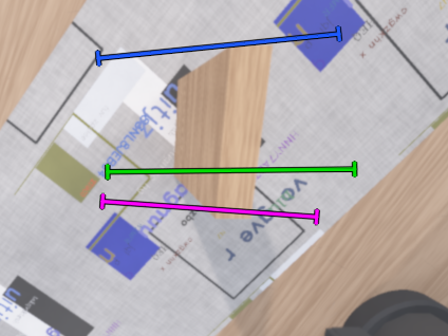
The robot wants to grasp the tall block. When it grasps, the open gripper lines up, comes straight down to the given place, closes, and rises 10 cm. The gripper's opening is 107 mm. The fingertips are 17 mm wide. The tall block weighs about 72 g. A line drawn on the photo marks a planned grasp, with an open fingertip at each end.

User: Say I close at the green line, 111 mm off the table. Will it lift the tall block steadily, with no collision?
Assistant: Yes
